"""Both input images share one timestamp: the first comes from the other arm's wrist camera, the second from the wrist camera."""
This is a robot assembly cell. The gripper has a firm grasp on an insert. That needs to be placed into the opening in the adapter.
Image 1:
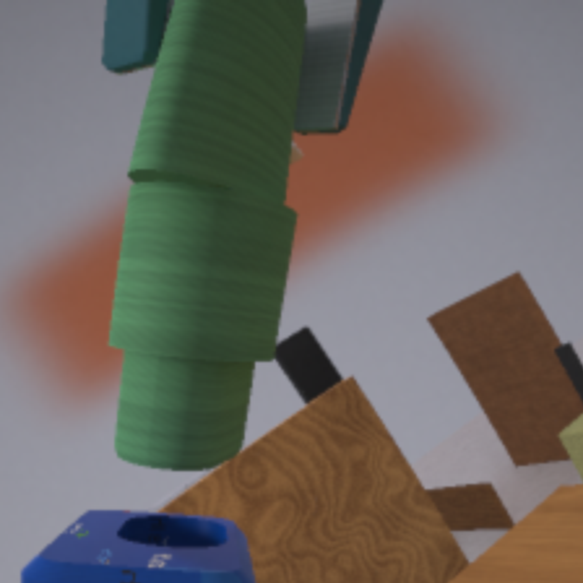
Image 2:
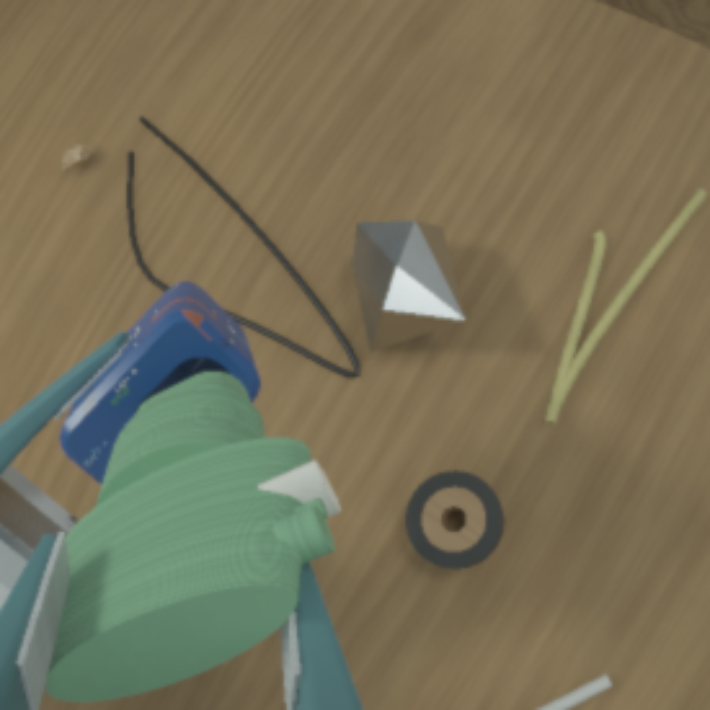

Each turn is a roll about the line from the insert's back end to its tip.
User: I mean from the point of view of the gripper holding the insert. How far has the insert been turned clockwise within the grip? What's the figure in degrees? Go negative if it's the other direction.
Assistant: -29.9
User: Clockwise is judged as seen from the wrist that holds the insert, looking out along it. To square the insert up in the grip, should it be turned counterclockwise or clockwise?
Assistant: Clockwise
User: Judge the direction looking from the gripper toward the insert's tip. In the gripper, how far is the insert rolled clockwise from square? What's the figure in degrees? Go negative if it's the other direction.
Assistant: -29.9
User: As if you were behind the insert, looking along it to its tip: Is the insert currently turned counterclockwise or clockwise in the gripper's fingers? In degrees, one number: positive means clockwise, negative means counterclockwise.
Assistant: -29.9
